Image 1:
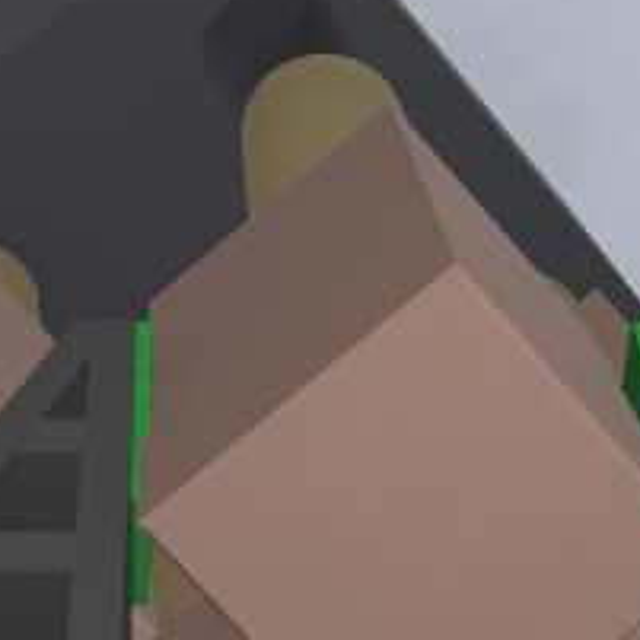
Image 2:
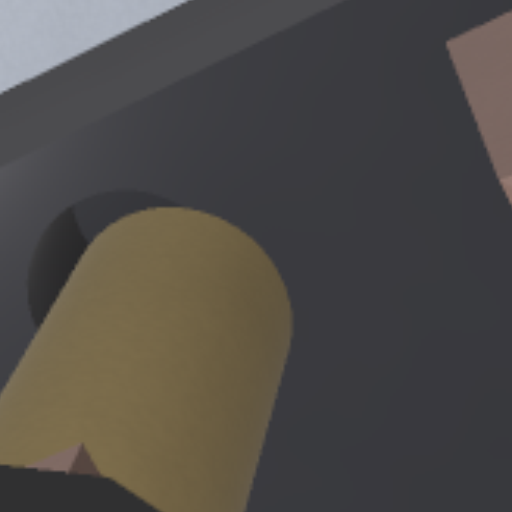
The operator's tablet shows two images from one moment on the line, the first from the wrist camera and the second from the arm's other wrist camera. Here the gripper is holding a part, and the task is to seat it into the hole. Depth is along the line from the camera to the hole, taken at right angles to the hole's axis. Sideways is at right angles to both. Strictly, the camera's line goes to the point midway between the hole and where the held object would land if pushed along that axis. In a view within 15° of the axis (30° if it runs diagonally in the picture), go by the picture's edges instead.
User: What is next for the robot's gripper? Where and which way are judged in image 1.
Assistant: Tilt the part's back end 3° right and 7° farther from the camera, pivoting on its tip. Shift the part 1 mm left and 6 mm closer to the camera. Then slide it straight in.
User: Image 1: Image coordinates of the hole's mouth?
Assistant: (276, 60)
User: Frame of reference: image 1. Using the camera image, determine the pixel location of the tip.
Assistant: (323, 134)
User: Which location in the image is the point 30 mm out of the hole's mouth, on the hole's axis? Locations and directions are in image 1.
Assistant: (321, 155)
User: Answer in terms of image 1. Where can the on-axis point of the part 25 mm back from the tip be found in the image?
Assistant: (341, 204)
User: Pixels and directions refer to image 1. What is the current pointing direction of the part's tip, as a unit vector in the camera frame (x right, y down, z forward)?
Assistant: [0.00, -0.15, 0.99]
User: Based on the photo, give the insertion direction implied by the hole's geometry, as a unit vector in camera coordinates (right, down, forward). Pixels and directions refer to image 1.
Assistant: [-0.11, -0.24, 0.97]
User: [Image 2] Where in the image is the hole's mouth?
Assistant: (129, 292)
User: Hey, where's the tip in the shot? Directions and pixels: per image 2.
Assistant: (179, 313)
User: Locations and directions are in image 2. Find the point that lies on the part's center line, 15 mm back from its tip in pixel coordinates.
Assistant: (144, 397)
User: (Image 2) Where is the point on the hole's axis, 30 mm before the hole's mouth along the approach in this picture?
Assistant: (90, 427)
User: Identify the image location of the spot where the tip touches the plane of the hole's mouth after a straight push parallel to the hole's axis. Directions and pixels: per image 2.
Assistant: (189, 267)
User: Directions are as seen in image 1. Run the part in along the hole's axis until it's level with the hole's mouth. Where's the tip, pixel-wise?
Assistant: (305, 97)
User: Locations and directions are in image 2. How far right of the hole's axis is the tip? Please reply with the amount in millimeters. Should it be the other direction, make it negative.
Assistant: 5
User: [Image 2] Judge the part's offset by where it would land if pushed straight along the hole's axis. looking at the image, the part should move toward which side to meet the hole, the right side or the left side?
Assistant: the left side
